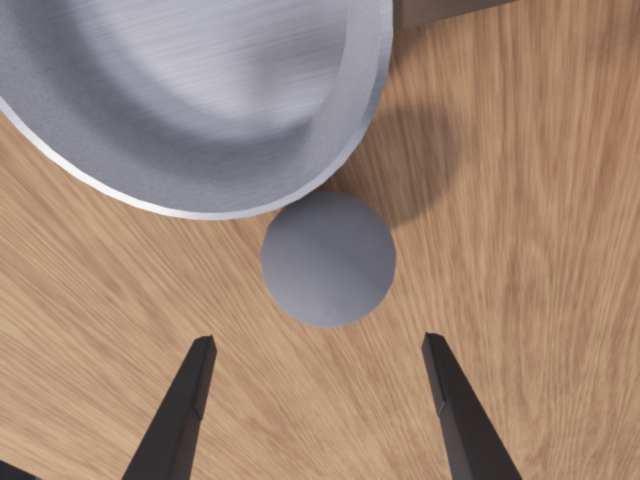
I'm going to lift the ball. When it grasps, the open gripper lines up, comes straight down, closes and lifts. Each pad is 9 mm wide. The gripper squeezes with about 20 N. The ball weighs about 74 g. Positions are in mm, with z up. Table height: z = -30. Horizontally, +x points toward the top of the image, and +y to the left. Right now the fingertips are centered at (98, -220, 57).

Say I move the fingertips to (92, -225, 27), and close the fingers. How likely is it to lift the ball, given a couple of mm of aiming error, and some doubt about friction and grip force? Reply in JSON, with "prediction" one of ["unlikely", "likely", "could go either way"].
{"prediction": "unlikely"}

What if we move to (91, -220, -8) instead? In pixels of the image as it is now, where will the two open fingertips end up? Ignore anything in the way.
(244, 231) and (391, 230)

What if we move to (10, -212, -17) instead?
(248, 325) and (359, 324)

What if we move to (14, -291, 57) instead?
(397, 448) and (542, 446)
